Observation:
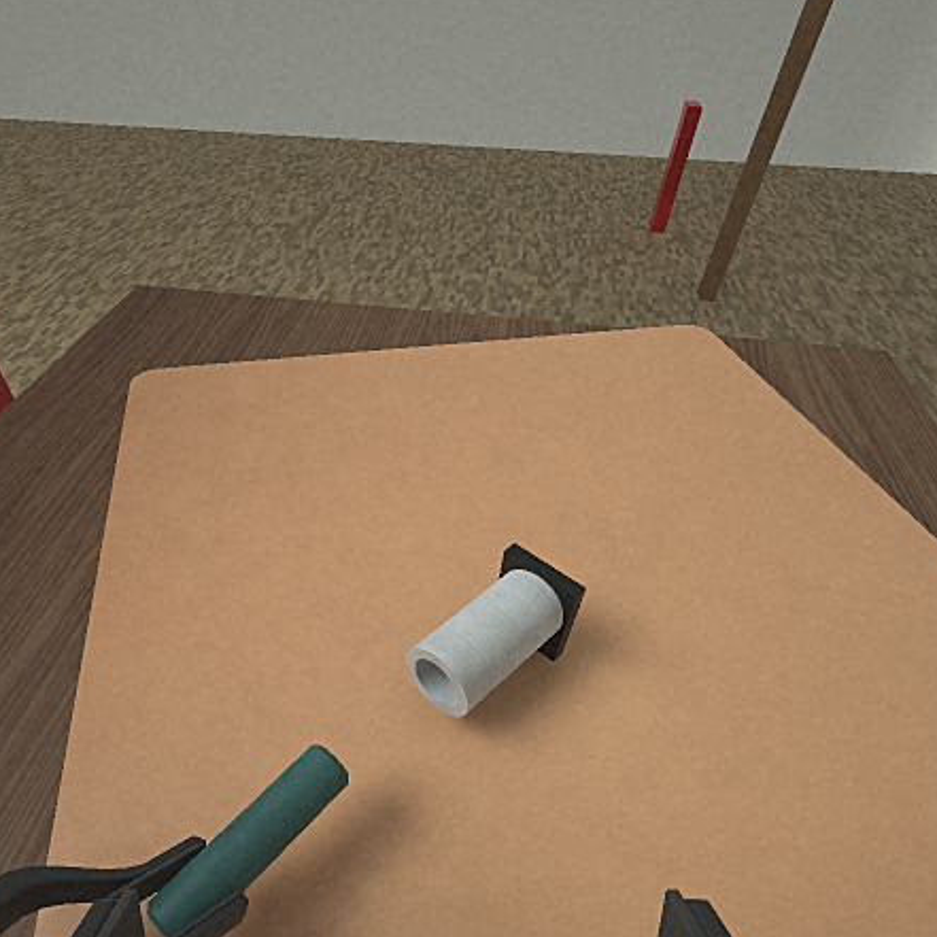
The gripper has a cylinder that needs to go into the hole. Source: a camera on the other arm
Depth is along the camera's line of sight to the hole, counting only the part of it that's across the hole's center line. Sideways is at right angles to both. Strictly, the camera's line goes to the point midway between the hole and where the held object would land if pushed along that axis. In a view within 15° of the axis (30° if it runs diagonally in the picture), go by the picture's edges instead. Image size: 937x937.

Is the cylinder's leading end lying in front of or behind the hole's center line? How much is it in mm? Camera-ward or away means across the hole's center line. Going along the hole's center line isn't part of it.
7 mm in front
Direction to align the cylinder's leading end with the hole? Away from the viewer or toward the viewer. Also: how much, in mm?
7 mm away
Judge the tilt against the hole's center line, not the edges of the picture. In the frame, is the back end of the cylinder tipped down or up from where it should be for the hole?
down
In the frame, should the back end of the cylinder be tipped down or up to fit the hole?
up
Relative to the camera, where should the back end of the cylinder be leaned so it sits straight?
Toward the camera
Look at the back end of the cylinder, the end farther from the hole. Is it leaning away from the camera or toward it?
Away
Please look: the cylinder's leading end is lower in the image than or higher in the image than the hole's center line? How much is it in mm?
2 mm higher
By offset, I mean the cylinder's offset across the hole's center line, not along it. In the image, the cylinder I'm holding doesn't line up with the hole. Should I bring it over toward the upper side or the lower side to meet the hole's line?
lower
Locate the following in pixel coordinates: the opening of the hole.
(436, 683)
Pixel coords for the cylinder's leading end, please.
(333, 760)
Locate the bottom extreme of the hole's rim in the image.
(455, 706)
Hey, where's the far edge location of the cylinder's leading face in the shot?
(330, 763)
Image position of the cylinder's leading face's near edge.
(336, 758)
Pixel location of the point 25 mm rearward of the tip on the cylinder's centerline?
(278, 815)
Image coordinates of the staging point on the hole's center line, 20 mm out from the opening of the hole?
(399, 714)
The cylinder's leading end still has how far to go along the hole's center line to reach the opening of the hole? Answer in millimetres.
52 mm
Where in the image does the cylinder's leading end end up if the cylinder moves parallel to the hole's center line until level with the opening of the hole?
(437, 673)
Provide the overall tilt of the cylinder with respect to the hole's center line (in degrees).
6
